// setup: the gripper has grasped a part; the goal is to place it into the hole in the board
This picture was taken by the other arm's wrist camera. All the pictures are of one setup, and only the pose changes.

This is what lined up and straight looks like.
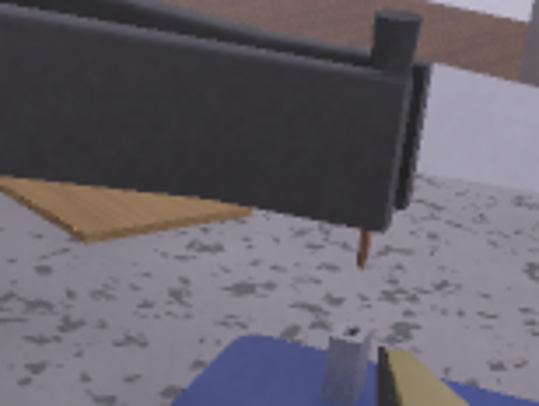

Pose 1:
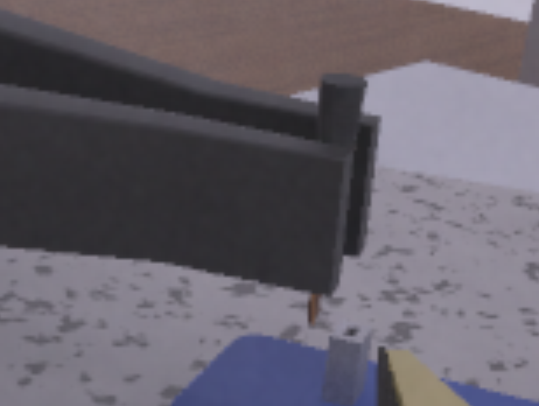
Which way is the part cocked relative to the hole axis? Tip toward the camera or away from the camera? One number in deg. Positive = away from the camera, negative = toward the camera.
0
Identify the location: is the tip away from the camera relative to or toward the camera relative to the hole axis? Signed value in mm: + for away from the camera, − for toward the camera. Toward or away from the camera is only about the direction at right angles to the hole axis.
-2
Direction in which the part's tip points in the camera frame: [-0.10, 0.88, 0.45]
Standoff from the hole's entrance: 1 mm

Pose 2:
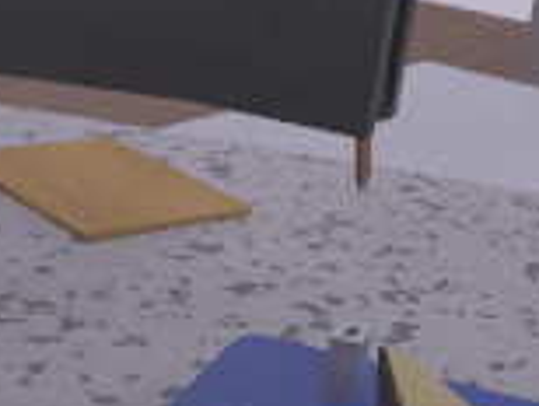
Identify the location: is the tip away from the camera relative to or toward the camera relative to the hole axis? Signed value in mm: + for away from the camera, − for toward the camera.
1
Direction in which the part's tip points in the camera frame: [0.00, 0.92, 0.38]
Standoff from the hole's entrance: 25 mm

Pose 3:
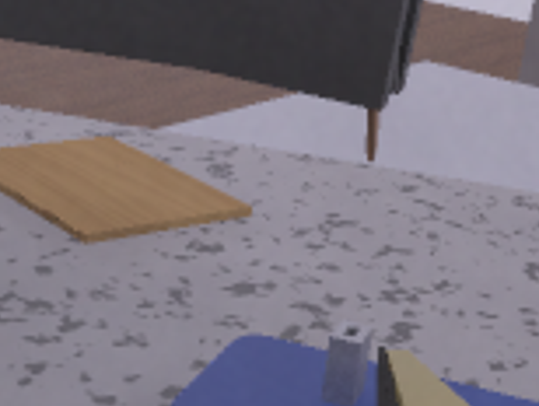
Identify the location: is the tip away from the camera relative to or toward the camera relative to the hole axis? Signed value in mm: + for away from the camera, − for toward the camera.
-1
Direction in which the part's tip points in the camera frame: [-0.02, 0.90, 0.44]
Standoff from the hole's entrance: 30 mm

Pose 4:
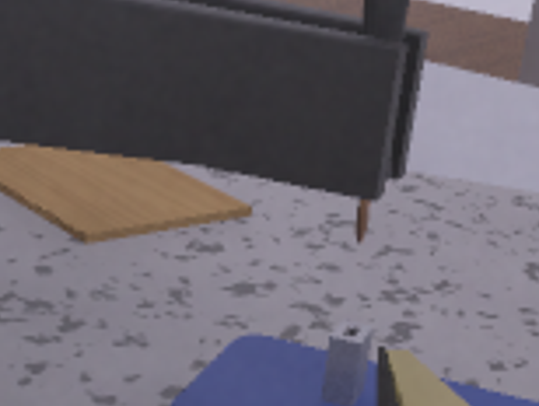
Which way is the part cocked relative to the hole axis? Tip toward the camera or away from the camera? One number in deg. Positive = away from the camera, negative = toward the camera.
-1
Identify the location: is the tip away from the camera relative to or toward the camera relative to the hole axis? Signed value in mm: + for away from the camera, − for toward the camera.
1
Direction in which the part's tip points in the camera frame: [-0.07, 0.90, 0.43]
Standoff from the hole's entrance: 15 mm

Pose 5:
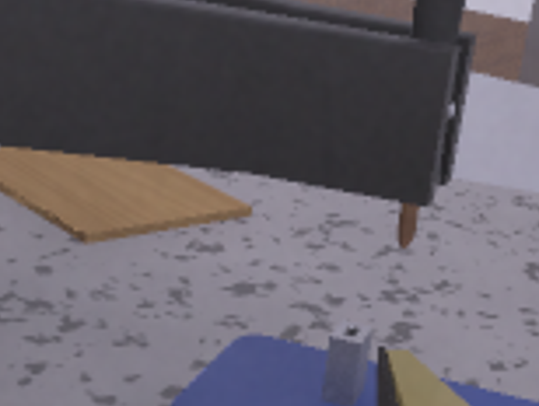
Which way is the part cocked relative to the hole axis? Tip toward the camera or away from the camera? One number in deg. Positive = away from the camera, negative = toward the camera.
-3
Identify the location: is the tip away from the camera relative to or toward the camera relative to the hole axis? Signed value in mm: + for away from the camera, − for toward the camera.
-1
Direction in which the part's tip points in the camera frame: [-0.09, 0.91, 0.41]
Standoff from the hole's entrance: 17 mm
